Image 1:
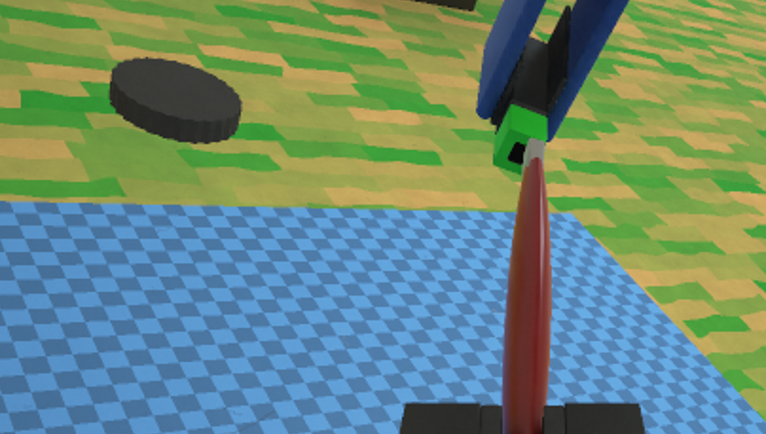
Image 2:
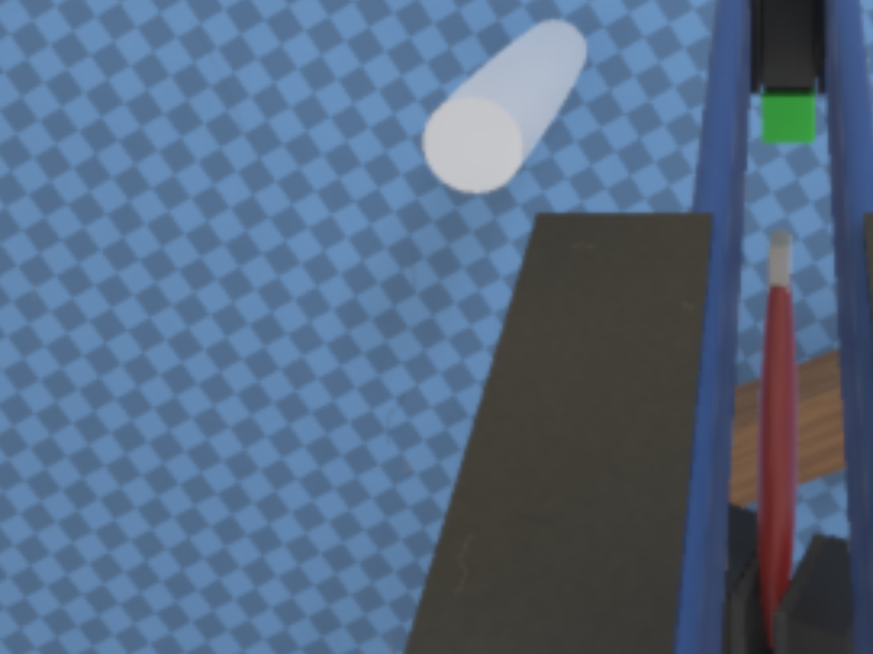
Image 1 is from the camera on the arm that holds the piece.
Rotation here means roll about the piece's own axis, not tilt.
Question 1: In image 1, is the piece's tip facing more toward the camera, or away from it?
Away
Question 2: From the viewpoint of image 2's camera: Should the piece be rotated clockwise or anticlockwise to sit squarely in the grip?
Clockwise
